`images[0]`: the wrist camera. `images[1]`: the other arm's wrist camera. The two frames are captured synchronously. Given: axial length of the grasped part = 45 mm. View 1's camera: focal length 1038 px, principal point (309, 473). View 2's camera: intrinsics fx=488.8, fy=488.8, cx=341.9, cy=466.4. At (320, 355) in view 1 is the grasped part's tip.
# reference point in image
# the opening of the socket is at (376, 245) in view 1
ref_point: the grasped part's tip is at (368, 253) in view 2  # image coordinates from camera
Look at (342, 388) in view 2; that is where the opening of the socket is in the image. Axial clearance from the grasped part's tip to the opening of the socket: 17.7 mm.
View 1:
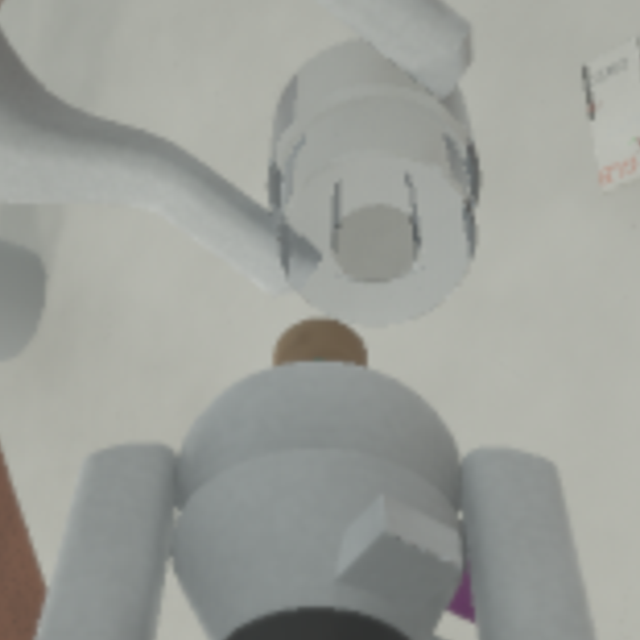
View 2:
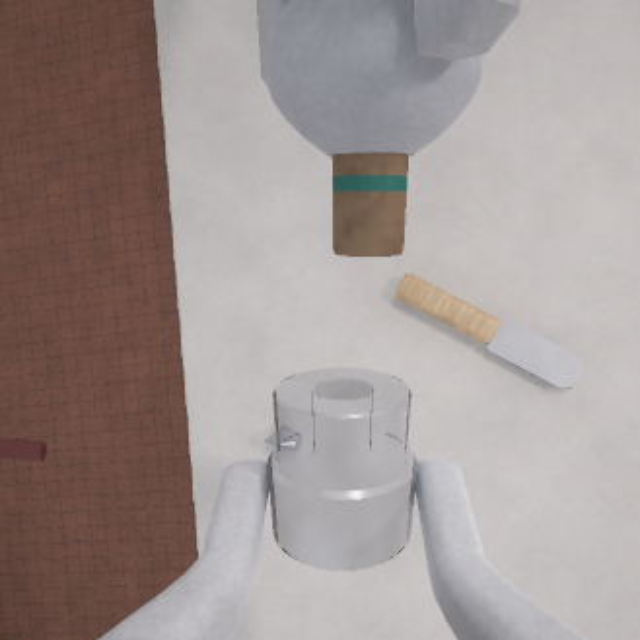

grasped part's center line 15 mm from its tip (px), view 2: (371, 87)
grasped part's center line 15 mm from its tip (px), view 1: (319, 477)
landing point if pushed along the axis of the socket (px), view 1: (321, 245)
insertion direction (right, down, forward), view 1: [0.02, -0.68, 0.73]
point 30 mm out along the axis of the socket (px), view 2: (342, 126)
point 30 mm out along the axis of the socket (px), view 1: (389, 453)
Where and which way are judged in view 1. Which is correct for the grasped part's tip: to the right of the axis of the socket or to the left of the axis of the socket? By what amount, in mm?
left, 5.3 mm
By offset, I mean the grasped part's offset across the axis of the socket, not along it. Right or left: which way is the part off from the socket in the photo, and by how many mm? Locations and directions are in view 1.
Left, 5.3 mm
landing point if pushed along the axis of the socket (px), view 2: (364, 400)
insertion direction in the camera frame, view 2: [0.00, 0.87, 0.49]
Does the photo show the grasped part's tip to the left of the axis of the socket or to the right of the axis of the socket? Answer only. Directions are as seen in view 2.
right
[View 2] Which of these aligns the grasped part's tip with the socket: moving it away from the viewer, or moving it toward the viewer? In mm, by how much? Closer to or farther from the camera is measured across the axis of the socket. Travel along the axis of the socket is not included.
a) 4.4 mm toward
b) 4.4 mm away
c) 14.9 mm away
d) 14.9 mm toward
b
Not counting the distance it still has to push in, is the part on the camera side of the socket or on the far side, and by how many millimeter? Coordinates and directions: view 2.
On the camera side, 4.4 mm.
